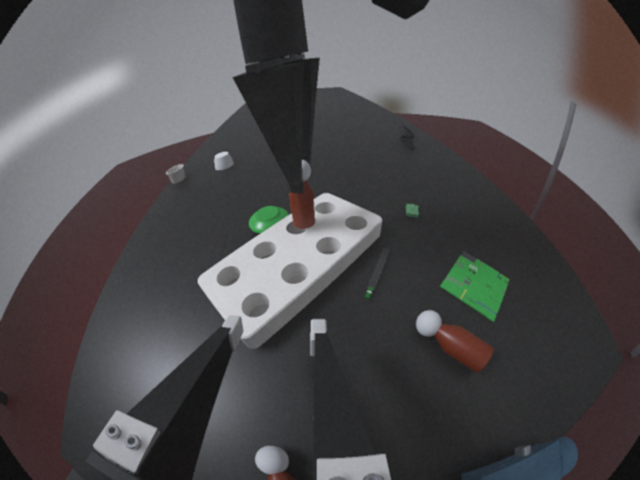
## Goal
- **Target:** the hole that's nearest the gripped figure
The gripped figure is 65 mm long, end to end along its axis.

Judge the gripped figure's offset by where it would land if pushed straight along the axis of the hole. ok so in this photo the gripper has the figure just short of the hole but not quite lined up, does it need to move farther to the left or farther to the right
farther to the left
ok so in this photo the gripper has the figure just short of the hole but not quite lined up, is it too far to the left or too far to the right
too far to the right
